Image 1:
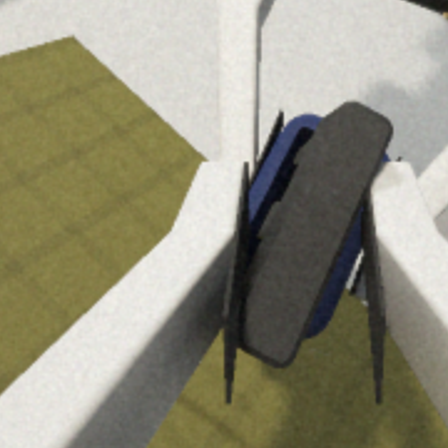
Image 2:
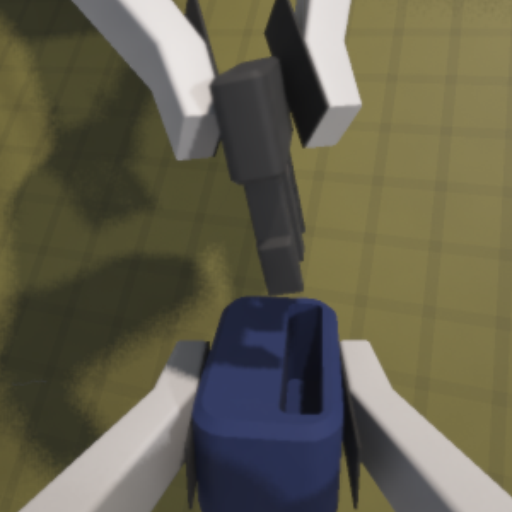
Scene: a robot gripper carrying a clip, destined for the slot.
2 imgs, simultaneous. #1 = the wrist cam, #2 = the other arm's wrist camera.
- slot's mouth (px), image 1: [280, 203]
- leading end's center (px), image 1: [279, 227]
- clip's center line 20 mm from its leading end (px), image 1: [296, 226]
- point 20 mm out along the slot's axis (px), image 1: [279, 187]
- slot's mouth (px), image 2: [303, 350]
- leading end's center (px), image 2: [289, 257]
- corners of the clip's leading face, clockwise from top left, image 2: [278, 231], [305, 227], [303, 291], [268, 297]
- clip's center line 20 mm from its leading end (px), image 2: [270, 167]
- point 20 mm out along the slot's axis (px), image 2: [305, 265]
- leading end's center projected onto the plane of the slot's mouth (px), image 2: [288, 331]
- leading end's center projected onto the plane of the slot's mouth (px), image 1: [281, 238]
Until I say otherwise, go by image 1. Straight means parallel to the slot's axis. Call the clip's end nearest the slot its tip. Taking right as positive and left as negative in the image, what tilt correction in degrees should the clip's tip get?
10°
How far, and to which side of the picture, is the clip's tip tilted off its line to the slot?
10° to the left
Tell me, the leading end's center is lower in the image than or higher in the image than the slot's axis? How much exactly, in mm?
lower, 7.2 mm
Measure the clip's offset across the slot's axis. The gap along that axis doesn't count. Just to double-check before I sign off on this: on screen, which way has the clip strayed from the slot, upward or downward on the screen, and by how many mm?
Downward, 7.2 mm
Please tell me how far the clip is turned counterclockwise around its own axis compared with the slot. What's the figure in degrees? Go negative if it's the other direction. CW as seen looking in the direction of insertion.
1
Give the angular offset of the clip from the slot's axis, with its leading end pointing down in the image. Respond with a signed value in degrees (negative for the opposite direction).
-6
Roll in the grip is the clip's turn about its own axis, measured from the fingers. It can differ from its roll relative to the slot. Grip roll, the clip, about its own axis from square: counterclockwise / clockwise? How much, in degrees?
clockwise, 26°
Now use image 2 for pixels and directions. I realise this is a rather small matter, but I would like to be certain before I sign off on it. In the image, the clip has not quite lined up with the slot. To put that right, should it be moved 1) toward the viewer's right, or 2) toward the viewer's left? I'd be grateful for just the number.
1
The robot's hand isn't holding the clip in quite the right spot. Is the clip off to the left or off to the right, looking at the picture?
It's off to the left.
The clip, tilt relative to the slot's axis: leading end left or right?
right
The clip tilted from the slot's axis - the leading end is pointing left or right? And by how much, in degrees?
right, 11°
